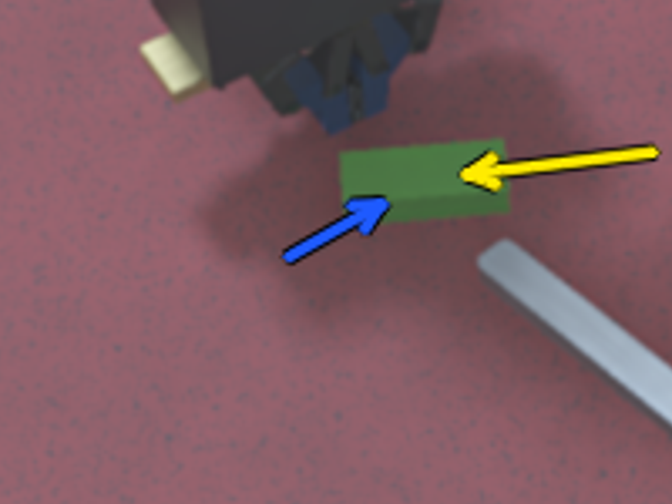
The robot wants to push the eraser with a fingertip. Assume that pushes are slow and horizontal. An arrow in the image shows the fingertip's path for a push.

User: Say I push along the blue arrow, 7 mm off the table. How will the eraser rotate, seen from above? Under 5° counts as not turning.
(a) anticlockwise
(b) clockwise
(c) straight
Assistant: b
